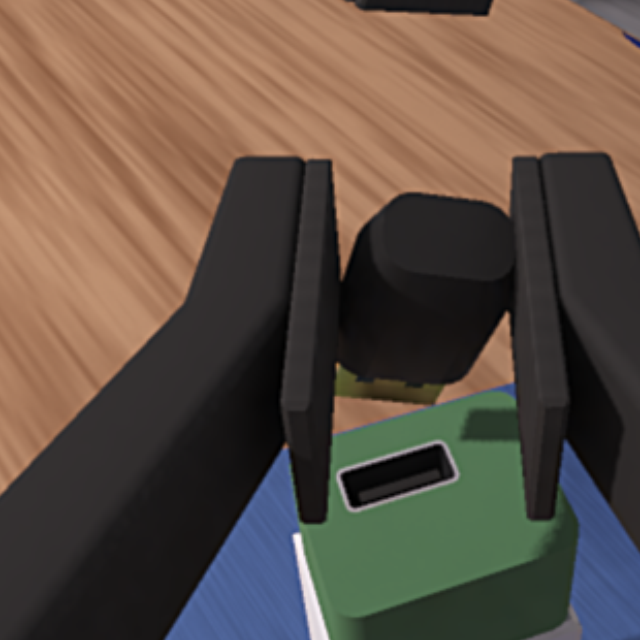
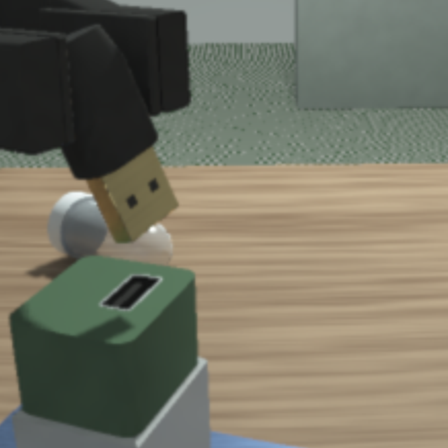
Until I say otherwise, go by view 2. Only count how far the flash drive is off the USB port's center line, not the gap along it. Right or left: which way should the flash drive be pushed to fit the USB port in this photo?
It should be pushed to the left.
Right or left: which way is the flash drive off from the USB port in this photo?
It's off to the right.
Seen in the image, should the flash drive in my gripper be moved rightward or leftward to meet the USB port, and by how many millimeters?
Leftward, 3.4 mm
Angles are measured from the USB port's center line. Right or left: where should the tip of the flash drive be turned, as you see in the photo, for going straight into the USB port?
left
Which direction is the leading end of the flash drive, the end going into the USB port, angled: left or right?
right
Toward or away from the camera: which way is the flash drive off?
Toward the camera
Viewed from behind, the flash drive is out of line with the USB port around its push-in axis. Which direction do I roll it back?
Counterclockwise
